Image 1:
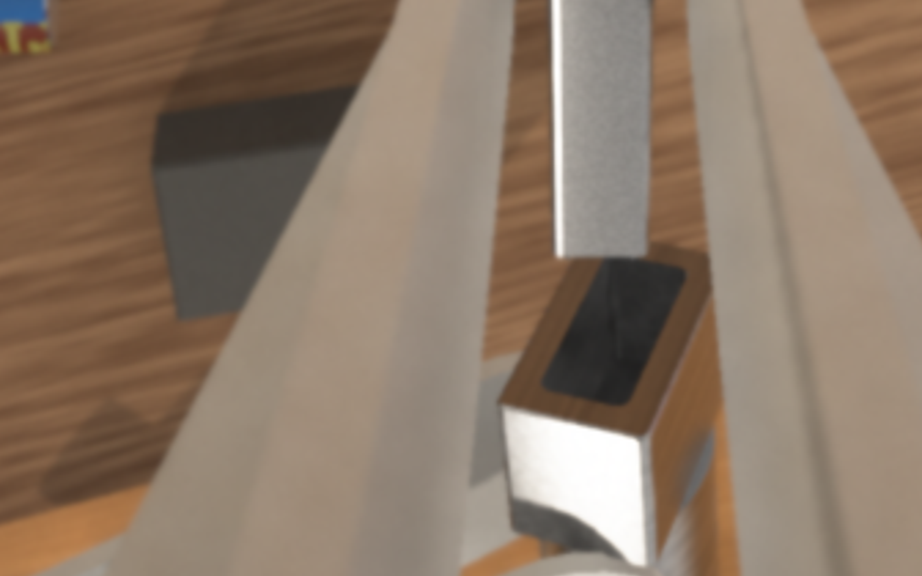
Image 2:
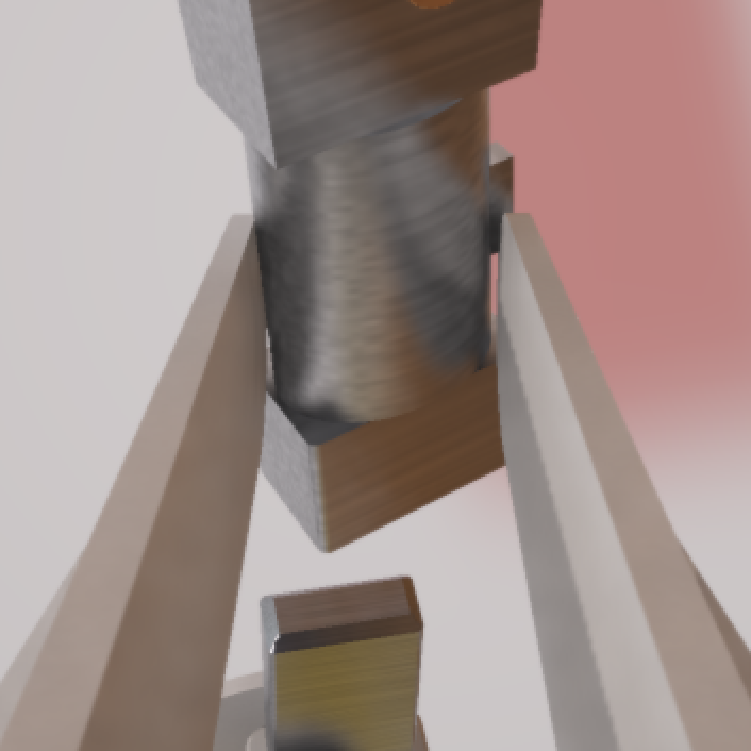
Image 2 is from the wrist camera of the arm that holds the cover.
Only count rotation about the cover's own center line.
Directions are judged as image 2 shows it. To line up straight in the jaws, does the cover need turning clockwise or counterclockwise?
clockwise
